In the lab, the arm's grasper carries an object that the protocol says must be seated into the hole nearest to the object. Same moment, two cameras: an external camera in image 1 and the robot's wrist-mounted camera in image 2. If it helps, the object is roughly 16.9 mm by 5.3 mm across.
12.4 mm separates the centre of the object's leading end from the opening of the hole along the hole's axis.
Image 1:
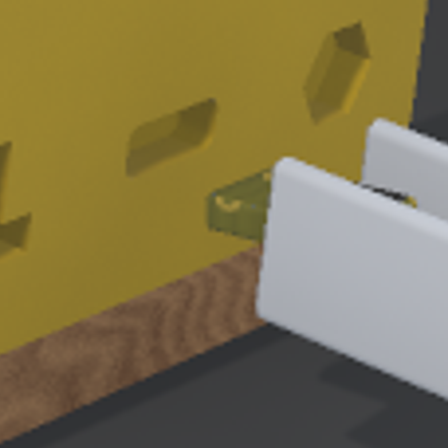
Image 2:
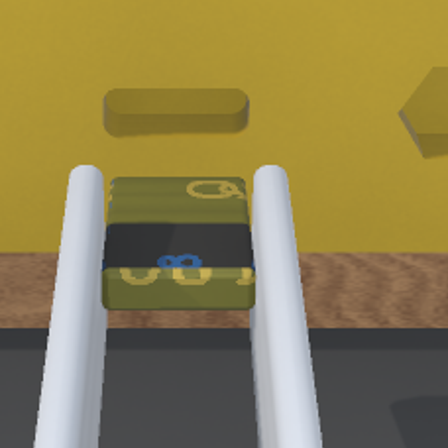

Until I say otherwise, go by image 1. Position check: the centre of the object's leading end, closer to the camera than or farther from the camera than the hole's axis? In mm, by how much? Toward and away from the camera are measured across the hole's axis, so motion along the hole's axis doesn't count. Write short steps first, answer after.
Image 1: leading end at (240, 195), hole at (172, 138)
Image 2: leading end at (177, 193), hole at (176, 113)
Let g be the gap along the axis, d the offset away from image 1's camera, and s the offset downward in image 1
s ≈ 3.6 mm
In image 1 it looks 11.6 mm out along the axis: 0.84 g + 0.55 d = 11.6
In image 2 it looks 0.3 mm across the axis (right is positive): 0.89 d - 0.46 s = 0.3
Solving: g = 12.4 mm, d = 2.2 mm
Answer: 2.2 mm farther

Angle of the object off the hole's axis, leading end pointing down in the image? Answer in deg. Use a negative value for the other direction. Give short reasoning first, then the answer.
Leading end at (240, 195)
10 mm back along its center line: (299, 210)
If it were straight, that would be at (298, 219)
The difference has a component of 9.0 px up in the image
At about 7.46 px/mm, that's 9.0 / 7.46 = 1.2 mm
Its back end leans asin(1.2 / 10) = 7° that way, so its leading end points down in the image
Answer: 7

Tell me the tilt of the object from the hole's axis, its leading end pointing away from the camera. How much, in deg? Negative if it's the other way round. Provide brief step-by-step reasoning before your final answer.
Leading end at (240, 195)
10 mm back along its center line: (299, 210)
If it were straight, that would be at (298, 219)
The difference has a component of 2.3 px closer to the camera
At about 3.87 px/mm, that's 2.3 / 3.87 = 0.6 mm
Its back end leans asin(0.6 / 10) = 3° that way, so its leading end points farther from the camera
Answer: 3
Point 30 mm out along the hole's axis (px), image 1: (346, 210)
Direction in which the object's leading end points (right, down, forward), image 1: [-0.84, -0.16, 0.52]
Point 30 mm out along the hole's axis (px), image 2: (175, 251)
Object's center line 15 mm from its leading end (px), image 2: (178, 252)
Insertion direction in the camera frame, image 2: [0.00, -0.46, 0.89]
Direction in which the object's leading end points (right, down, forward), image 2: [0.00, -0.33, 0.94]
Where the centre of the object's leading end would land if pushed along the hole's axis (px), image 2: (177, 140)
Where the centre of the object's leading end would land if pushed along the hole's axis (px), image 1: (169, 165)
